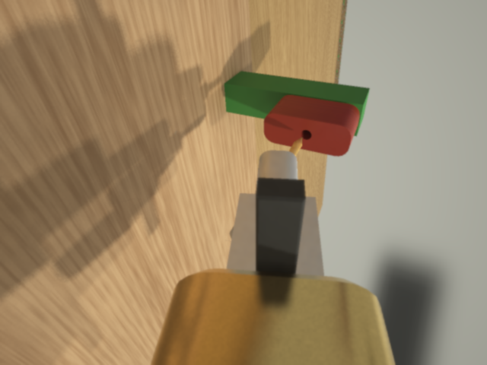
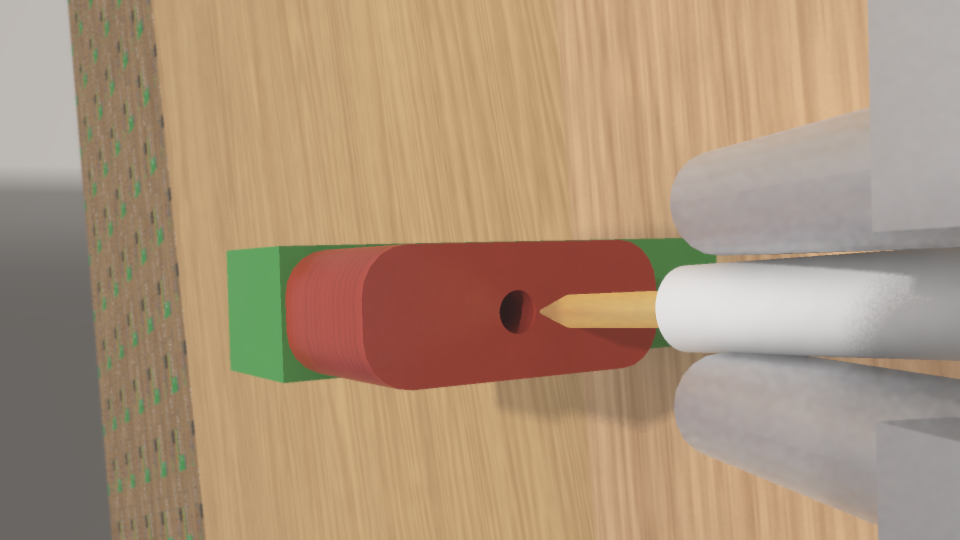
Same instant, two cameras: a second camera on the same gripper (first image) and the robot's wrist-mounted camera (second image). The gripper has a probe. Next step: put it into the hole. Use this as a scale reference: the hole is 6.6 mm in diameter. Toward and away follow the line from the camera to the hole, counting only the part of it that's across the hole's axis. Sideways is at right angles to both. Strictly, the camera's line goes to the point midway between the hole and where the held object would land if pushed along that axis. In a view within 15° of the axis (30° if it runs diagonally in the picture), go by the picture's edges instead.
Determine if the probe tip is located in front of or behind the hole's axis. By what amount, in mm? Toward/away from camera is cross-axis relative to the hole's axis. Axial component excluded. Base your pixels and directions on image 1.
behind, 0.6 mm
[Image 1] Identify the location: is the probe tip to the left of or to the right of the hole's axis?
left
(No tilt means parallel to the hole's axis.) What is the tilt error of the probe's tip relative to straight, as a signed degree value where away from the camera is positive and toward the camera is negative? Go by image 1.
-2.1°
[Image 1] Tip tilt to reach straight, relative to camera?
2.1° away from the camera.
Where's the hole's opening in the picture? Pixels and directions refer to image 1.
(306, 134)
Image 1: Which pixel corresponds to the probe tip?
(301, 137)
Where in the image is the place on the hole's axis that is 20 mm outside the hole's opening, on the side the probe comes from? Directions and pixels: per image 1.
(295, 151)
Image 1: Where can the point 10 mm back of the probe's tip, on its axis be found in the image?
(296, 146)
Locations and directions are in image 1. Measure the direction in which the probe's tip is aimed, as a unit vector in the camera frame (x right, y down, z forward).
[0.42, -0.59, 0.69]
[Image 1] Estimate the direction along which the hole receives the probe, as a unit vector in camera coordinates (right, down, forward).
[0.42, -0.57, 0.71]
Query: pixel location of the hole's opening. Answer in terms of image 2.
(518, 311)
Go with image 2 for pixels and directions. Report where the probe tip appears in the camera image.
(541, 311)
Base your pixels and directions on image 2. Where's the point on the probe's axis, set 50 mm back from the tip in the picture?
(813, 306)
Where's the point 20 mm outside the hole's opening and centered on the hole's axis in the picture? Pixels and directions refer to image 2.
(600, 315)
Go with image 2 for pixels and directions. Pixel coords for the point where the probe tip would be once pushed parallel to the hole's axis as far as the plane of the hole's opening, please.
(525, 311)
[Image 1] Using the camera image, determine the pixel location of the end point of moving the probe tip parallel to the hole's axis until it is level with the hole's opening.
(303, 134)
